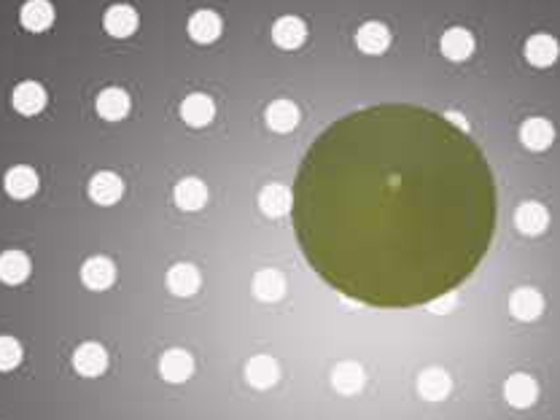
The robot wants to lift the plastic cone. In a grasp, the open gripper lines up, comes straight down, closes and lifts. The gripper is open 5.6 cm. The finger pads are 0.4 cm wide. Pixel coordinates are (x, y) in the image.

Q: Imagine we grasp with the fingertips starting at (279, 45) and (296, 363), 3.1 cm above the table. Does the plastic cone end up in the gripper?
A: No
